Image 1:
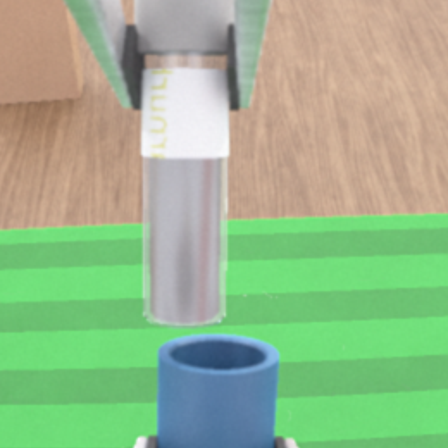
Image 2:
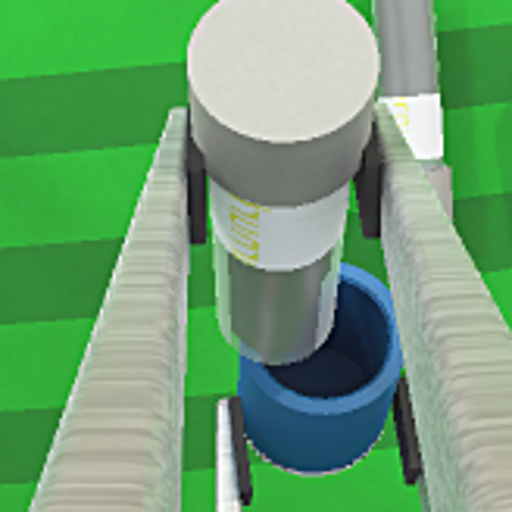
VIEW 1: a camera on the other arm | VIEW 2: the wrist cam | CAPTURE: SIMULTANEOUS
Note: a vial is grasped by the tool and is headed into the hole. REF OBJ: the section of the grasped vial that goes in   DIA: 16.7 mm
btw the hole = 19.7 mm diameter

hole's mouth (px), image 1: [218, 352]
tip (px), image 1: [184, 318]
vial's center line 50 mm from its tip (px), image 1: [185, 69]
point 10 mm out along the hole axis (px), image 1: [219, 305]
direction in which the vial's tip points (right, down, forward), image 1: [-0.01, 0.98, 0.22]
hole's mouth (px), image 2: [323, 335]
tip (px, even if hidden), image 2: [275, 314]
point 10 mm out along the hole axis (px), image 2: [327, 310]
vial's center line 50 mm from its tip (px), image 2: [280, 142]
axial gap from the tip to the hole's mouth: 6.6 mm
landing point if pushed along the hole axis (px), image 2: [274, 330]
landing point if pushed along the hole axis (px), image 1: [183, 349]
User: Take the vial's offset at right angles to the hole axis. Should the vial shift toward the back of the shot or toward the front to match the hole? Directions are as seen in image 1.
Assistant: Toward the front
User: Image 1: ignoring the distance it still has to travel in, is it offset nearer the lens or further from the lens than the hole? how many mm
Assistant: further from the lens, 1.6 mm
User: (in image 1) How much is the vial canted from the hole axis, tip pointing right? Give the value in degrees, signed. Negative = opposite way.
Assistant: 1
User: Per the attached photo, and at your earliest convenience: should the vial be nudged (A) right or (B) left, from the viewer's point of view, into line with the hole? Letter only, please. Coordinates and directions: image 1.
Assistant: A
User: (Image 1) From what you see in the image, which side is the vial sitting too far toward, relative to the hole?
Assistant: The left
